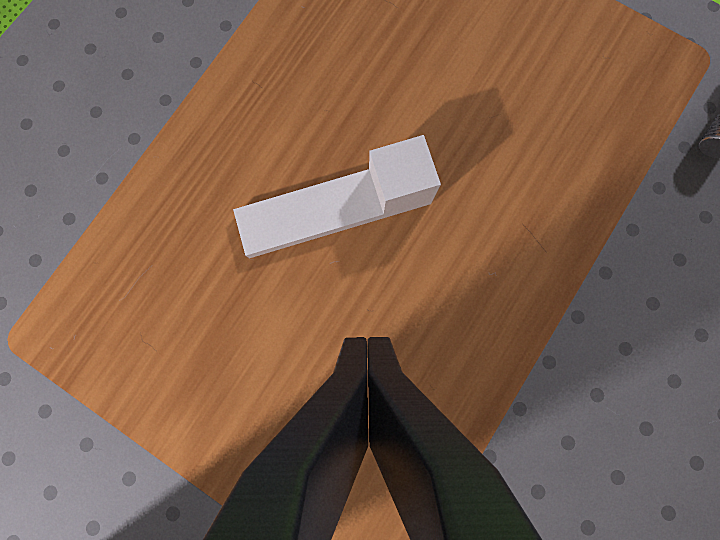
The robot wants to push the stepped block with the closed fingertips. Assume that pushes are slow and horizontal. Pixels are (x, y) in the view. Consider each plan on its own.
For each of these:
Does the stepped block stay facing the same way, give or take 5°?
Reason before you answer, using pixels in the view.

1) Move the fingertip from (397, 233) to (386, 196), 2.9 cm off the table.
Center of mass: (362, 194)
Looking along the push, its line passes 1.2 cm right of the center of mass.
Pushing on the right turns it counterclockwise.
Answer: No

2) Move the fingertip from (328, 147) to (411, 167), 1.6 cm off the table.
Center of mass: (362, 194)
Looking along the push, its line passes 2.4 cm left of the center of mass.
Pushing on the left turns it clockwise.
Answer: No

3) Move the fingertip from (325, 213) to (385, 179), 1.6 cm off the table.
Center of mass: (362, 194)
The line of the push goes through the center of mass.
That leaves almost no lever to turn it.
Answer: Yes
